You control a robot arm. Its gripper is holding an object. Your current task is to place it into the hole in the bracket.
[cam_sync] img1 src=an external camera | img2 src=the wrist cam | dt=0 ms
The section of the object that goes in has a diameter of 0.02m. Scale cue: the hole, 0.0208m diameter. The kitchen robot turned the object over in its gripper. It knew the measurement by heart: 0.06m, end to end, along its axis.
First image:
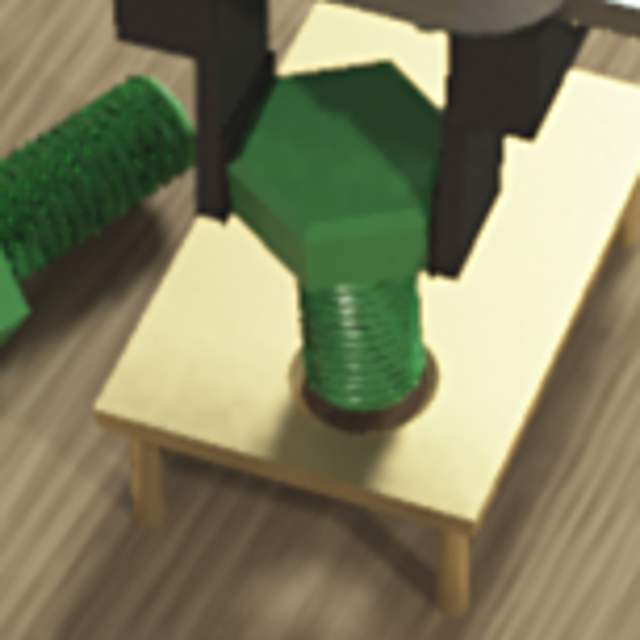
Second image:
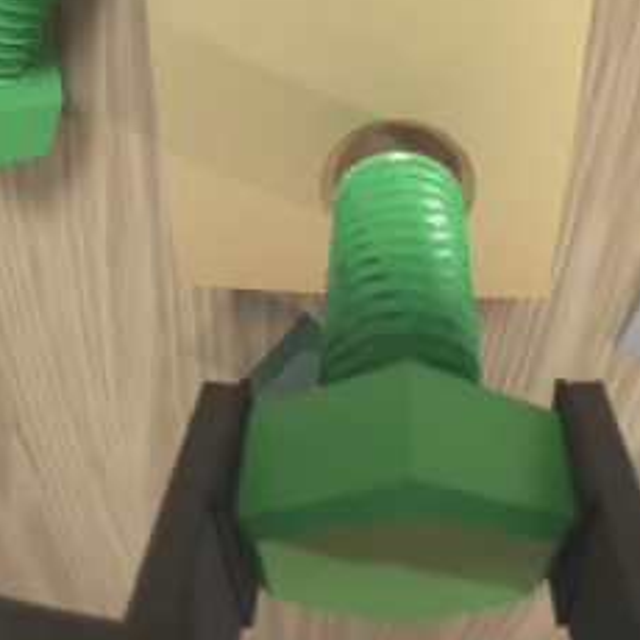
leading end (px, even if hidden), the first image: [364, 362]
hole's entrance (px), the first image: [364, 376]
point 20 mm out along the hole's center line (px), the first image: [362, 294]
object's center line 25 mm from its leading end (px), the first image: [357, 274]
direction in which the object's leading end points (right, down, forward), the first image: [-0.01, 0.48, 0.88]
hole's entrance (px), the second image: [397, 189]
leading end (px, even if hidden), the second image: [397, 200]
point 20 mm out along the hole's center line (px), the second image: [397, 265]
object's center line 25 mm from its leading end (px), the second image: [399, 323]
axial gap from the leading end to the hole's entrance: 3 mm
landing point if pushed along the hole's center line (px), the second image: [398, 189]
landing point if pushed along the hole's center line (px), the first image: [364, 376]

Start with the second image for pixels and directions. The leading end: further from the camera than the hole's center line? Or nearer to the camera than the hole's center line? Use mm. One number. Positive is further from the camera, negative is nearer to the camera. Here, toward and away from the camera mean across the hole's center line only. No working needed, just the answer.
0

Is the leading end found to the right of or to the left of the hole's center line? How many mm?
0 mm

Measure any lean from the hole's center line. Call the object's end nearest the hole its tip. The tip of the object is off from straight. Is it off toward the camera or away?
toward

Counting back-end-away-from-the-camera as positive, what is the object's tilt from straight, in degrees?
8 degrees
